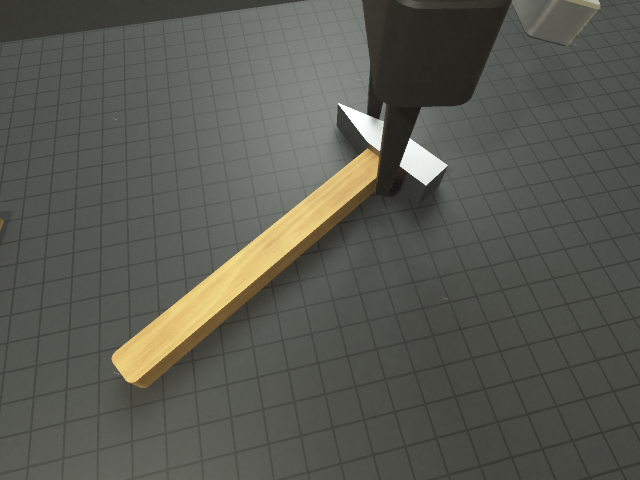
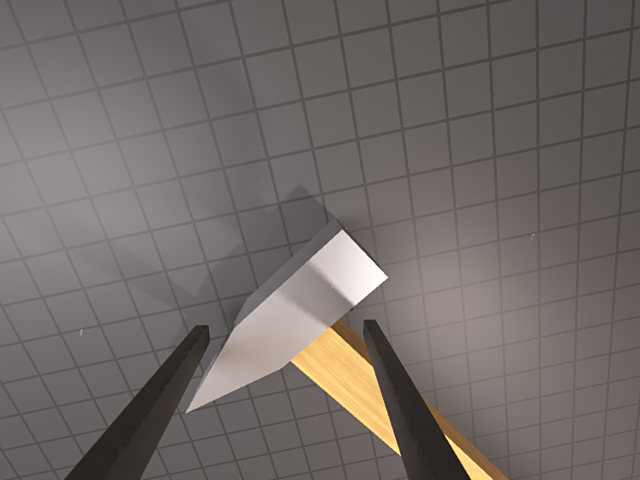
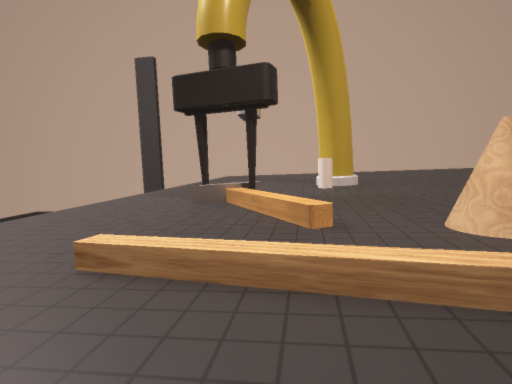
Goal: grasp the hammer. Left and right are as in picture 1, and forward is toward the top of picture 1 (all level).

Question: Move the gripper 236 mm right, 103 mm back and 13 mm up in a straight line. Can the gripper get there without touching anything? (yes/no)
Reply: yes
